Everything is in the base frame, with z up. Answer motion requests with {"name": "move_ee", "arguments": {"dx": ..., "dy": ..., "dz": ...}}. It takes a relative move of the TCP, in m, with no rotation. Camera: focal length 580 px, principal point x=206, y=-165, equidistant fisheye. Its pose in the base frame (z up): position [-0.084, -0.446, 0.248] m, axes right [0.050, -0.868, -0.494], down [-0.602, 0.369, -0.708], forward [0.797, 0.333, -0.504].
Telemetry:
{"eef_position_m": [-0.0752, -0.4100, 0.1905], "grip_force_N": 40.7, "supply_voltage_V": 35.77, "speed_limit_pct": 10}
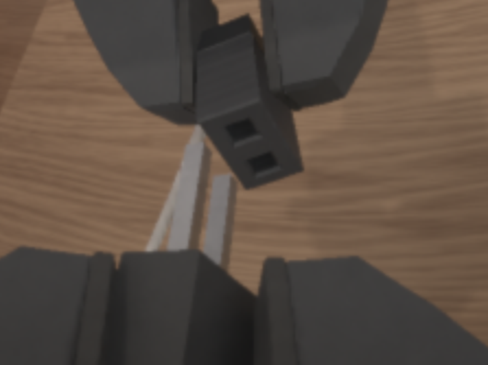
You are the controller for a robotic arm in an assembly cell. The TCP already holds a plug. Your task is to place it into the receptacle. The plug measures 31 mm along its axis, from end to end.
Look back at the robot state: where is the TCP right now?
[-0.0752, -0.4100, 0.1905]
